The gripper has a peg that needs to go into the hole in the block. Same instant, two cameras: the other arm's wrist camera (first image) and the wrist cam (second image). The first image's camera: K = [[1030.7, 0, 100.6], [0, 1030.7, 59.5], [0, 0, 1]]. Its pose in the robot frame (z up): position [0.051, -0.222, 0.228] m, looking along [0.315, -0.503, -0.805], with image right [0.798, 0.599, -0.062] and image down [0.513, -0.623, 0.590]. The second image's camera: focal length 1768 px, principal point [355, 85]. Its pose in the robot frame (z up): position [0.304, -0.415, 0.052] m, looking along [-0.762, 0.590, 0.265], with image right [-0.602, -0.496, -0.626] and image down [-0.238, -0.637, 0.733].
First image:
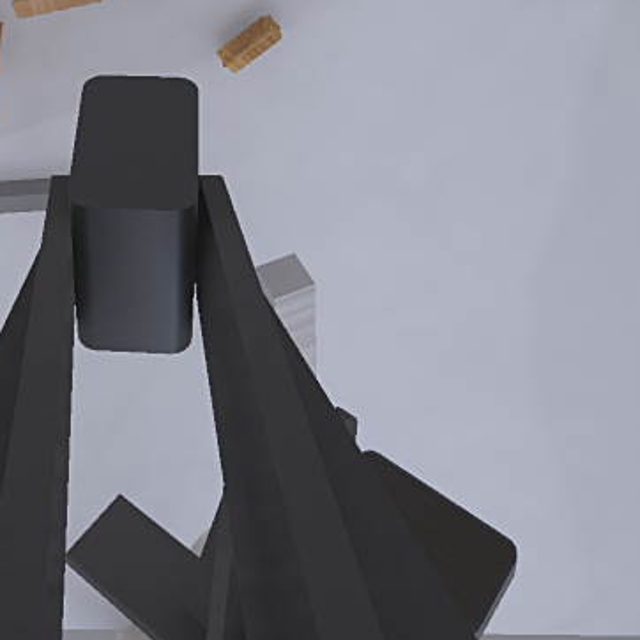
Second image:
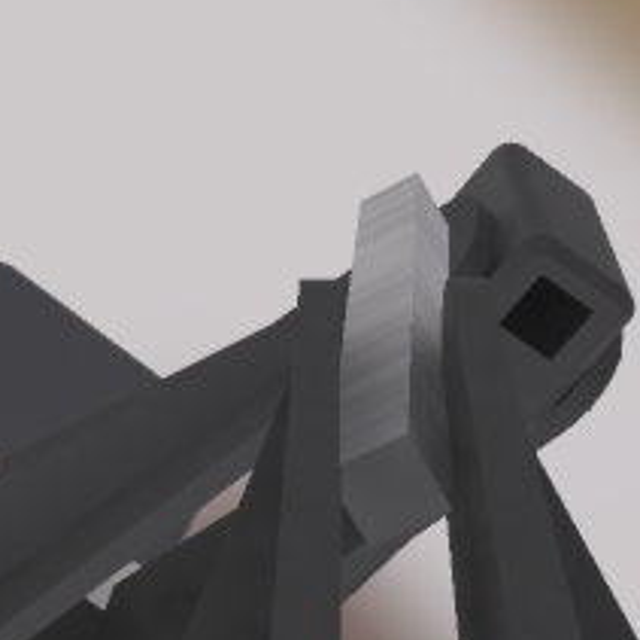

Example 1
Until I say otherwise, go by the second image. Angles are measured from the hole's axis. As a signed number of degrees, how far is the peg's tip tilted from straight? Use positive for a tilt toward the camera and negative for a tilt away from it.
-5°

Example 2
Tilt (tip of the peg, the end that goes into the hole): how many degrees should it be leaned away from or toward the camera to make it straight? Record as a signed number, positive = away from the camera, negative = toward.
-5°

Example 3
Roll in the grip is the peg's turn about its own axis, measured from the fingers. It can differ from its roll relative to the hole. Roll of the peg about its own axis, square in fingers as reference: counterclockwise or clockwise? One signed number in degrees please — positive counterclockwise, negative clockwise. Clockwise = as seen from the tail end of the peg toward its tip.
29

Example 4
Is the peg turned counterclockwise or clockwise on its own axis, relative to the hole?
Clockwise

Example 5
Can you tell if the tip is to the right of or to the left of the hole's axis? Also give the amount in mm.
13.2 mm left

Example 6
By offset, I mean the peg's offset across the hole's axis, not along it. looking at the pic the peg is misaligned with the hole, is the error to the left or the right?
to the left

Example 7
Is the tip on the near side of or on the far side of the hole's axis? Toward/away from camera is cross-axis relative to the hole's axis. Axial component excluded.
Near side

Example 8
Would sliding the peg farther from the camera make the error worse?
No

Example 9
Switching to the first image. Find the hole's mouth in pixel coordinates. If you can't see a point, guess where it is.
[143, 259]

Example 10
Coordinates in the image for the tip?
[284, 275]

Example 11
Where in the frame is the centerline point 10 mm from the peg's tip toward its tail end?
[286, 314]

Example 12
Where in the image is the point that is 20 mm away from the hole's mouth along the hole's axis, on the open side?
[143, 337]

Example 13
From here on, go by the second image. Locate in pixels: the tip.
[404, 213]

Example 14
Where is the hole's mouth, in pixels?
[546, 318]

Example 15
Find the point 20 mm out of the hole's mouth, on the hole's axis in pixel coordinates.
[571, 402]

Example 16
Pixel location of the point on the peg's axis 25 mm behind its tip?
[399, 298]

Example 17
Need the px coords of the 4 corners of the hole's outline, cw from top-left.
[541, 273], [594, 311], [550, 361], [497, 324]

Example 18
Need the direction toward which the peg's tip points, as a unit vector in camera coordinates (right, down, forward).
[0.05, -0.26, 0.96]

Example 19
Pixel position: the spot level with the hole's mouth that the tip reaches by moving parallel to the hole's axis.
[402, 198]

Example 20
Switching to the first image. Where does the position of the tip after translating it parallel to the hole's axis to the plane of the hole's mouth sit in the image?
[286, 257]

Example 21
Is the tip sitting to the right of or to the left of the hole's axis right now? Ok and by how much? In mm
22.8 mm right

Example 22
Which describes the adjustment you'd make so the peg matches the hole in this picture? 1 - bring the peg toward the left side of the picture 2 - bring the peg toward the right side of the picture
1
